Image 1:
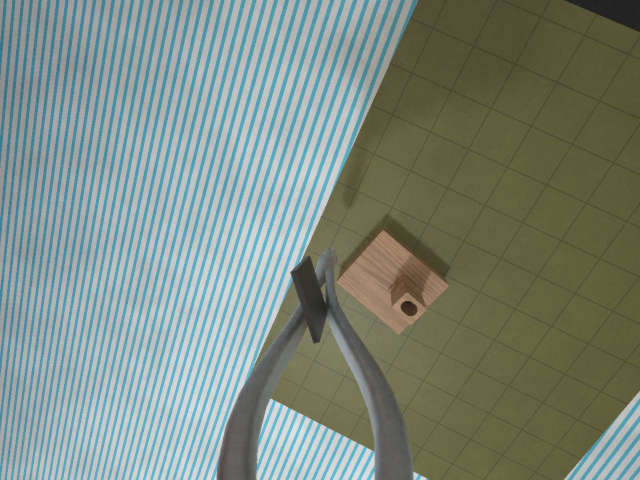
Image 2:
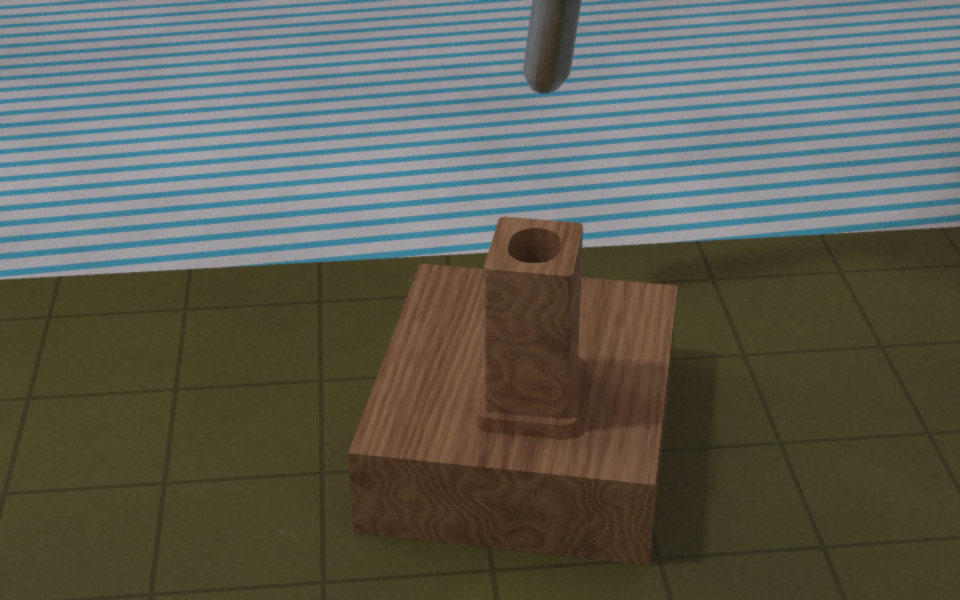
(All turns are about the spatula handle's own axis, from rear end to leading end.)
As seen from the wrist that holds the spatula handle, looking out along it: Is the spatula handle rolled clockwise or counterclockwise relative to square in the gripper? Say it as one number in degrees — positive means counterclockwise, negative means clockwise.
18.0
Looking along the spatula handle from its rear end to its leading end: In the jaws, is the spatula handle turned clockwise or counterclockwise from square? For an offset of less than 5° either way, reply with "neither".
counterclockwise
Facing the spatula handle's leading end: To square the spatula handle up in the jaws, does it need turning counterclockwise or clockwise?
counterclockwise
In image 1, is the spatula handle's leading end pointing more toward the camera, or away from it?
away
